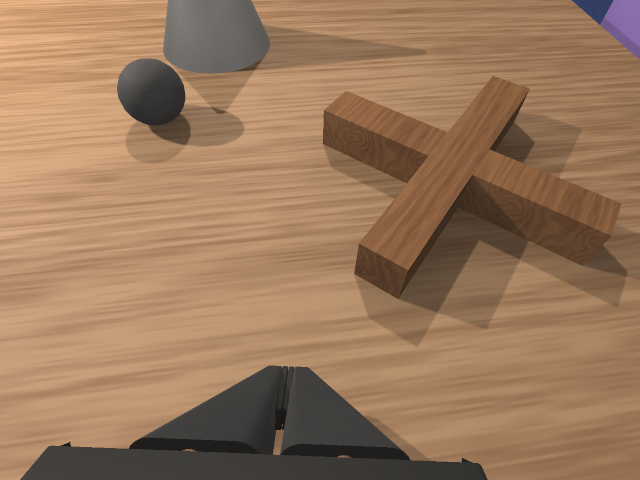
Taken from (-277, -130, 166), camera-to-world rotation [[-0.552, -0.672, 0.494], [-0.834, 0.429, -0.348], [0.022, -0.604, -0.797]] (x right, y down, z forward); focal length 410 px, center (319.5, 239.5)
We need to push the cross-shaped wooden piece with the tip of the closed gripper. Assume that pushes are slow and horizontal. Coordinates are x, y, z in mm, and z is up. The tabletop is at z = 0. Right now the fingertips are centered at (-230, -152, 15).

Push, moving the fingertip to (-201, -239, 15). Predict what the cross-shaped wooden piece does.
It slides along with almost no turn.

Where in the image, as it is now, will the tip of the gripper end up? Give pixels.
(415, 226)

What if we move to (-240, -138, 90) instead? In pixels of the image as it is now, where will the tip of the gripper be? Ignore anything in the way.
(241, 327)

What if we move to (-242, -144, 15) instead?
(289, 416)

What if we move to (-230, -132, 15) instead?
(240, 405)
